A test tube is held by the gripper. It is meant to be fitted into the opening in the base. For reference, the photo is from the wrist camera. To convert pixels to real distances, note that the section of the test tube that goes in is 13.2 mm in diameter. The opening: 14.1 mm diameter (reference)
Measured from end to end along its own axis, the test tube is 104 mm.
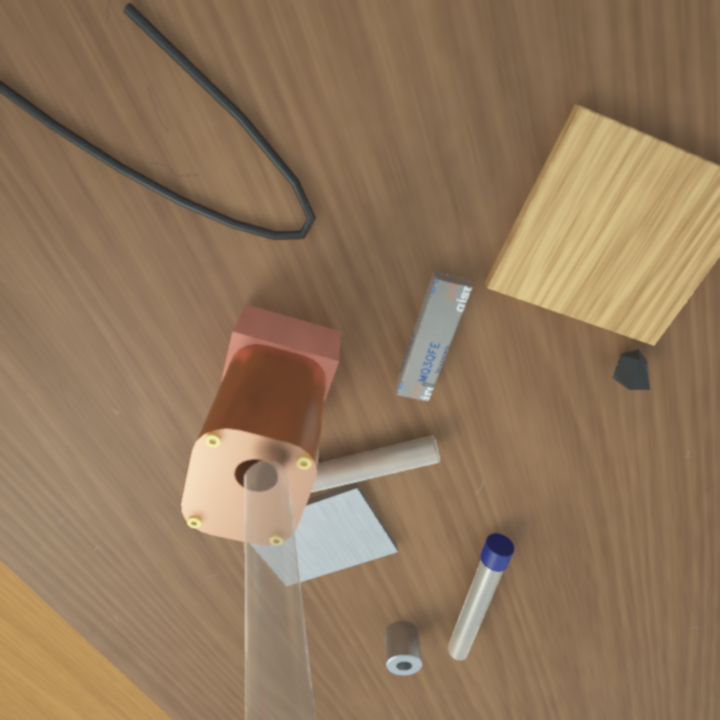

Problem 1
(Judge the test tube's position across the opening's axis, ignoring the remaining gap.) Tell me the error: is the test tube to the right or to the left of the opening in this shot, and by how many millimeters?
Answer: To the right, 3 millimeters

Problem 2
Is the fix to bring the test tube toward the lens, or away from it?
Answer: Away from the lens, 6 mm.

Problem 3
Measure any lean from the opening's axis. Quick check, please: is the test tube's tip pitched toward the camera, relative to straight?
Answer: No

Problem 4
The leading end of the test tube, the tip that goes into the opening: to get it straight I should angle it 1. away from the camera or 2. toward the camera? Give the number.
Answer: 2

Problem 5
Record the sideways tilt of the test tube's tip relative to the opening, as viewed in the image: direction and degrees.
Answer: Left, 10.7°
